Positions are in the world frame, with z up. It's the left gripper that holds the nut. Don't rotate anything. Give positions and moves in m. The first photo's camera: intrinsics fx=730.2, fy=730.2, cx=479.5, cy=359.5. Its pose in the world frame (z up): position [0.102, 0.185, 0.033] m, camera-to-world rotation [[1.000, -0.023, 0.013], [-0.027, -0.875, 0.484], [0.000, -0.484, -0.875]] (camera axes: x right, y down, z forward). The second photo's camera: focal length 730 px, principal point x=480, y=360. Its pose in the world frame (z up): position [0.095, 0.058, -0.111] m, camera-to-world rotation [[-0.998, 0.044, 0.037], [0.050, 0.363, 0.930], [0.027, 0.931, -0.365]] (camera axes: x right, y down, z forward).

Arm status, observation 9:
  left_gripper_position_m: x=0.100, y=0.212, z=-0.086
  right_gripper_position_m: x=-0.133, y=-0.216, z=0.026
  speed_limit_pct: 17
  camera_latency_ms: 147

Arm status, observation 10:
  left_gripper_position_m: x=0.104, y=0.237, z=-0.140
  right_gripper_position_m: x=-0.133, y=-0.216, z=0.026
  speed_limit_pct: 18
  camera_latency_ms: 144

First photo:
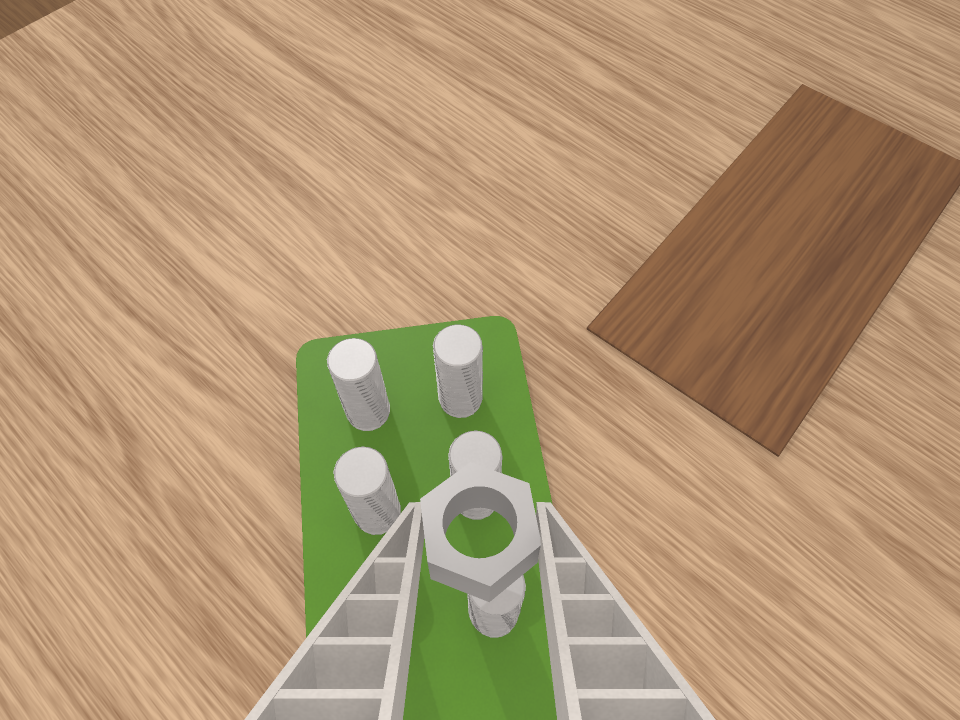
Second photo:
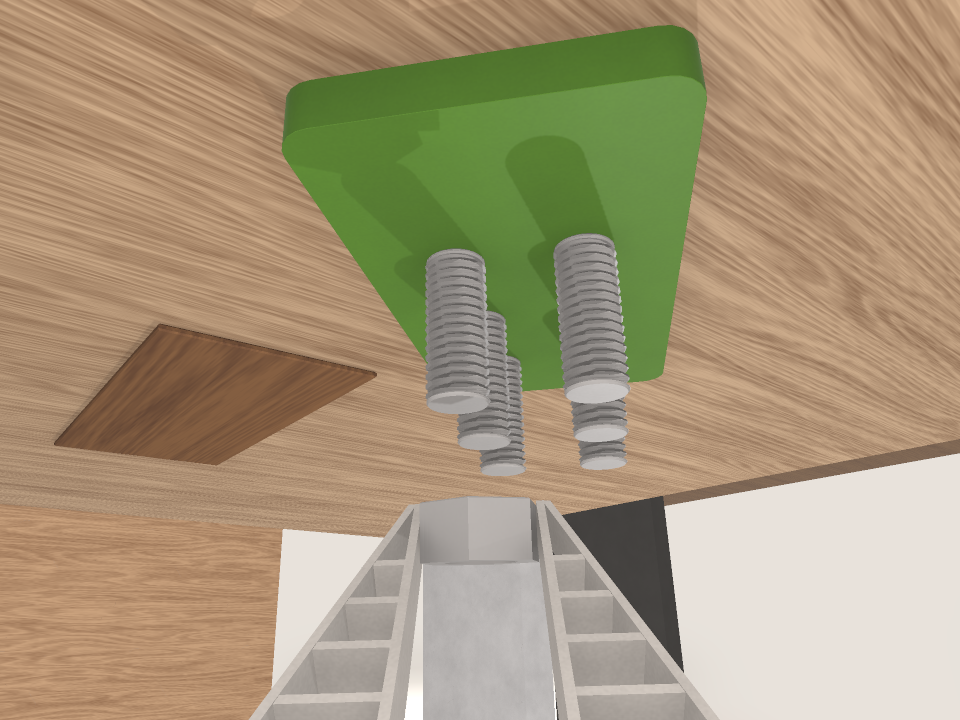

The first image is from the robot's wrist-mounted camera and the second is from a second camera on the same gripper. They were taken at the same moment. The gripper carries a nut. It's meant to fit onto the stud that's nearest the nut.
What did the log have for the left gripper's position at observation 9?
x=0.100, y=0.212, z=-0.086

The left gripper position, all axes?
x=0.104, y=0.237, z=-0.140
